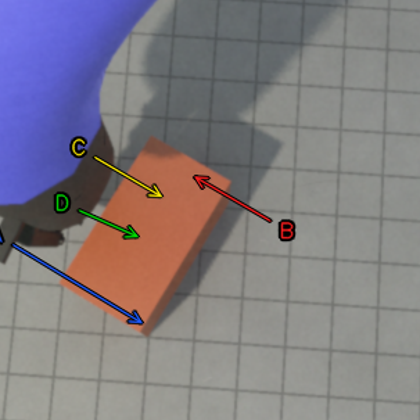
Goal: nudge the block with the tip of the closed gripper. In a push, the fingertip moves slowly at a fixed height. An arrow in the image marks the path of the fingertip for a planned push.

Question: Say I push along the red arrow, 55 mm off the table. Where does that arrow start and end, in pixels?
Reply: From [270, 220] to [195, 177]

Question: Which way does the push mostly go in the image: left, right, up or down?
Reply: left

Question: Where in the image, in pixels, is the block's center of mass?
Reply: [149, 240]

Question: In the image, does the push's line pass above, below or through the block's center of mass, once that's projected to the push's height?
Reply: Above it

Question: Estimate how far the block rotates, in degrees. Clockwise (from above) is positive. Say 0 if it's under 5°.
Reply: -20
